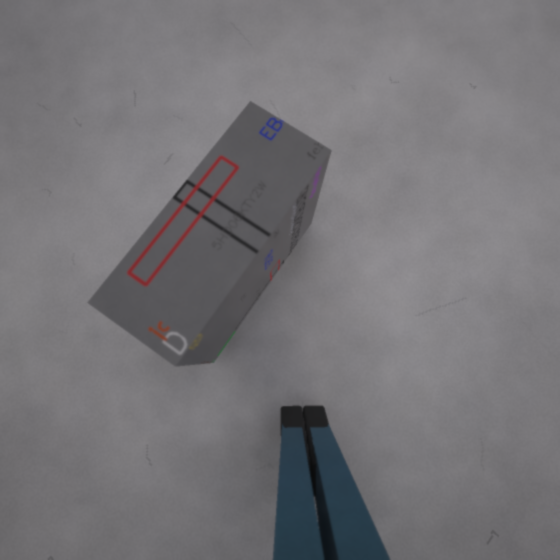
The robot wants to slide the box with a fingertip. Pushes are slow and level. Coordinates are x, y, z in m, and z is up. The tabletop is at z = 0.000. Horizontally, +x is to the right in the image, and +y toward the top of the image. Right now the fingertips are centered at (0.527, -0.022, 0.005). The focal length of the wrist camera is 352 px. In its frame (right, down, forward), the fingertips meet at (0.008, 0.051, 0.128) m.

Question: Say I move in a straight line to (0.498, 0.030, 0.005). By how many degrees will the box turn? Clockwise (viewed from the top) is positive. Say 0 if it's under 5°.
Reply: 27
